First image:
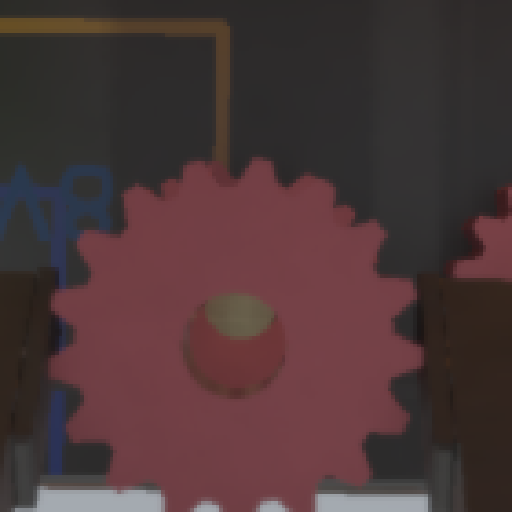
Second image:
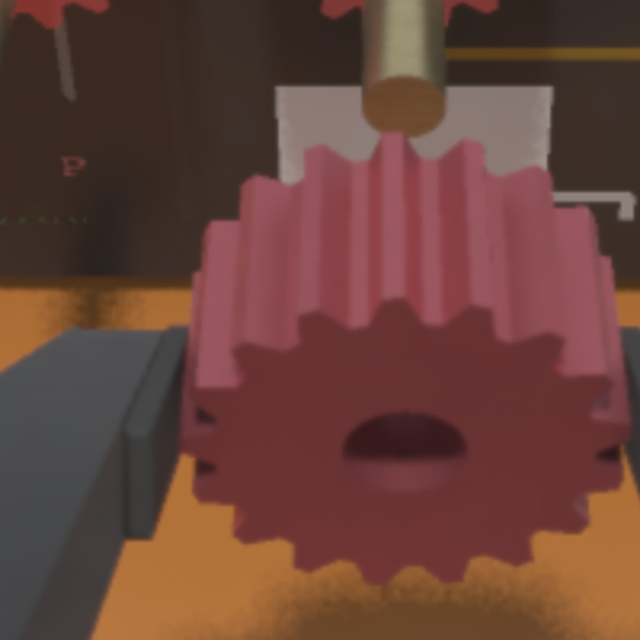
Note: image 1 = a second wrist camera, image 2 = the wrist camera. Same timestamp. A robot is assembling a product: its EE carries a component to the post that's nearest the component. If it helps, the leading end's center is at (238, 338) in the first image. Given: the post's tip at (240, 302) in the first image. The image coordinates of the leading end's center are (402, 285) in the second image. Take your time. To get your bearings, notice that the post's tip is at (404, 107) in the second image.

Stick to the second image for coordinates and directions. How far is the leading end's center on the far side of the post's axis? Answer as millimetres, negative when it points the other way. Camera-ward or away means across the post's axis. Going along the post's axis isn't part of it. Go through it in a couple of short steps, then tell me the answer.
Leading end at (402, 285), post at (404, 107)
Gap along the axis ≈ 20.5 mm
Pushed straight on, it lands at (403, 82)
Its miss has a component of 24.4 px nearer to the camera
Scale that way ≈ 9.97 px/mm
Offset = 24.4 / 9.97 = 2.4 mm
Answer: -2.4
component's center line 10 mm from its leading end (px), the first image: (235, 343)
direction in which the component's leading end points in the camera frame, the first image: [0.06, 0.02, 1.00]
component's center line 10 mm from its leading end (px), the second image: (404, 402)
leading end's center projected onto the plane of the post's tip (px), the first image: (240, 330)

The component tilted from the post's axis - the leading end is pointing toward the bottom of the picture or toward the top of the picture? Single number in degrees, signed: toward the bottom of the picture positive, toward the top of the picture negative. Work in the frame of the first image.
0
